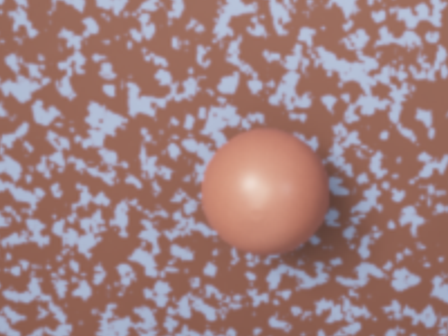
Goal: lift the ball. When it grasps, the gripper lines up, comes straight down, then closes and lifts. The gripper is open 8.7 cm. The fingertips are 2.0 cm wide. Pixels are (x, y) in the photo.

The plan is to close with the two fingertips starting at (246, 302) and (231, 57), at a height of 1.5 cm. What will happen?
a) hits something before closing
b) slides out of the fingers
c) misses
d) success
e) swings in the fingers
d
